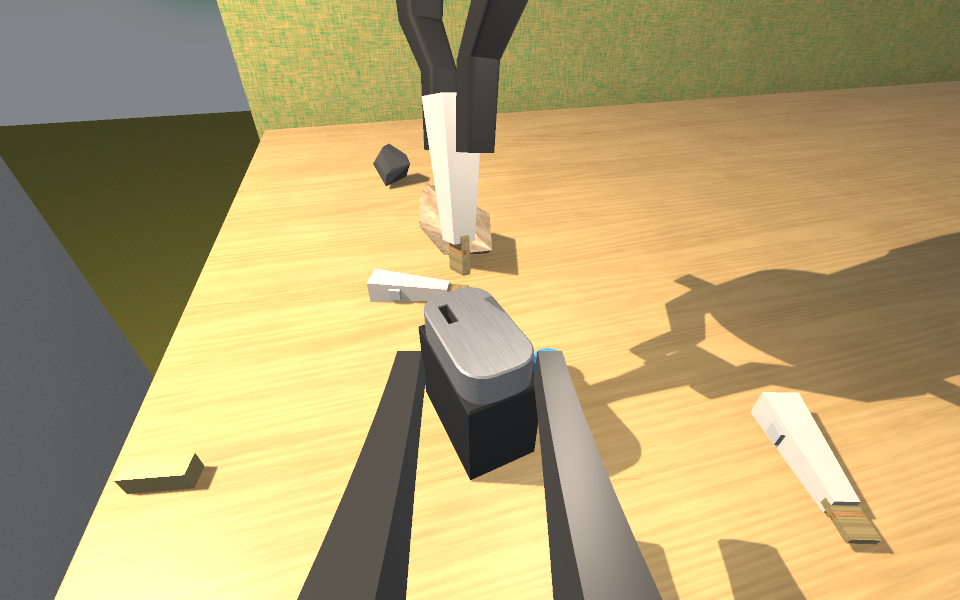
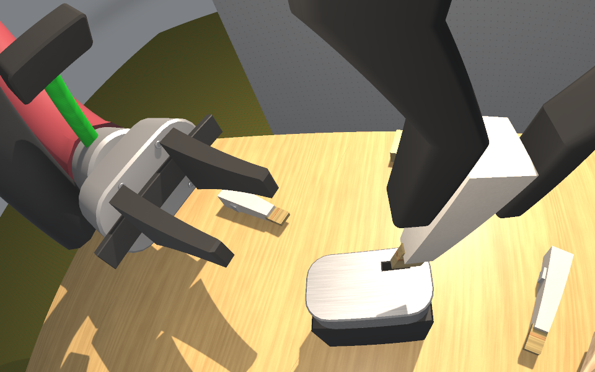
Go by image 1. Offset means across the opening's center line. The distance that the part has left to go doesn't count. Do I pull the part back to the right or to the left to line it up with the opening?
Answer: left

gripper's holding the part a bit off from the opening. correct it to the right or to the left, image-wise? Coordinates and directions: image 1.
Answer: to the left

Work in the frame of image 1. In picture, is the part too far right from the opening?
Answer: Yes

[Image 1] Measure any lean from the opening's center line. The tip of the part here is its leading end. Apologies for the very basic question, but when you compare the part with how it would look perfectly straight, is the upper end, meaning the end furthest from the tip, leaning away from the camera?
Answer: Yes

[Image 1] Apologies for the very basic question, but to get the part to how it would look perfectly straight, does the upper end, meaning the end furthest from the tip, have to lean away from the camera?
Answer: No

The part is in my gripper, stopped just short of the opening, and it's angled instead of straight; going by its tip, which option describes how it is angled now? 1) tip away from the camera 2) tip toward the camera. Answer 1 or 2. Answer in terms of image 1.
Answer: 2

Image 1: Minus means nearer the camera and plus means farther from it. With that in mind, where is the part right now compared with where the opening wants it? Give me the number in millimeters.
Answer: +6.0 mm
